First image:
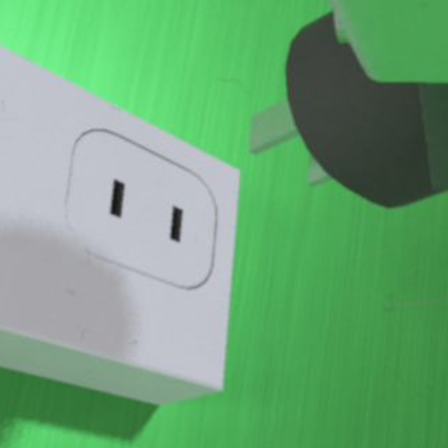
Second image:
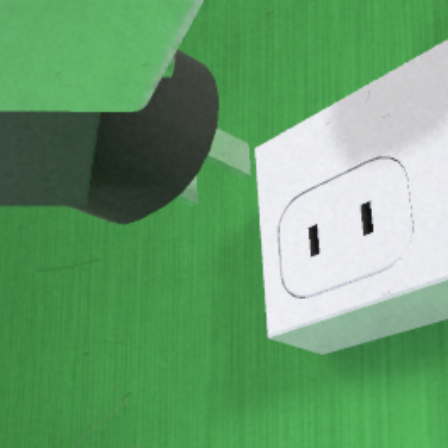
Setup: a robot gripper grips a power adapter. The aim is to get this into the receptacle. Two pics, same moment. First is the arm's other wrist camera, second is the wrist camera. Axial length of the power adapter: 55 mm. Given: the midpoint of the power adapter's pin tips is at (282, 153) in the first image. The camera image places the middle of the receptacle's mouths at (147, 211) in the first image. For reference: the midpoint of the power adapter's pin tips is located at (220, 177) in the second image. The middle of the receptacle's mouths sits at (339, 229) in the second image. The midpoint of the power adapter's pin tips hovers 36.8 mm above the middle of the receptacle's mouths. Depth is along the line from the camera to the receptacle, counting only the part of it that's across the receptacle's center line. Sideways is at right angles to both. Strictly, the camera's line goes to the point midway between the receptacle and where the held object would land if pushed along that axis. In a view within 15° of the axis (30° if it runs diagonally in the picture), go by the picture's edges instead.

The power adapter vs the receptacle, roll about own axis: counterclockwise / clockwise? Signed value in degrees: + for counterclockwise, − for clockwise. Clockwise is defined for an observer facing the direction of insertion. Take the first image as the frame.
0
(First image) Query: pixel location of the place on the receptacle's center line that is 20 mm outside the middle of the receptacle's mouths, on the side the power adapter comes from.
(215, 181)
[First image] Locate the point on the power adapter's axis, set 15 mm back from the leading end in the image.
(347, 124)
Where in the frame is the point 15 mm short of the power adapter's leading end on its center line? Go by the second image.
(163, 150)
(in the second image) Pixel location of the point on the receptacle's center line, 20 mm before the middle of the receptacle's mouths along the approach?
(279, 202)
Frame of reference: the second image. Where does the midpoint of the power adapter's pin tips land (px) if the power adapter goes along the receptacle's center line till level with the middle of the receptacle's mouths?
(338, 230)
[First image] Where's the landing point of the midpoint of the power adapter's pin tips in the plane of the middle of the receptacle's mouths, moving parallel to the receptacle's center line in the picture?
(149, 212)
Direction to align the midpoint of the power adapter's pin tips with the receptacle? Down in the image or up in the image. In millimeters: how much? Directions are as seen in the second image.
Up, 0.2 mm
